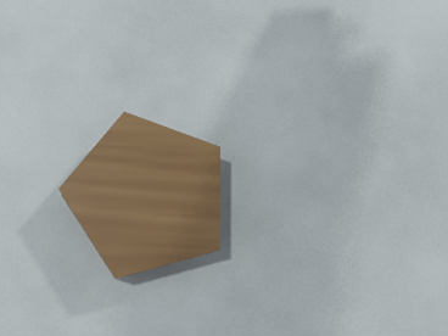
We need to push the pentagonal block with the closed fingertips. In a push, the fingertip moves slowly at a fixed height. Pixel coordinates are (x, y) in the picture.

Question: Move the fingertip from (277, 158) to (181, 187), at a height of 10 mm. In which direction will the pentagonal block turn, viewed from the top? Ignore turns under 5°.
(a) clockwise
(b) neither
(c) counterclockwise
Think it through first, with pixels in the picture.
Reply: In the picture, it goes mostly left.
The center of mass is at (145, 197).
The push's line passes through the center of mass.
Pushing left, through the center of mass, slides it with almost no turn.
Answer: b
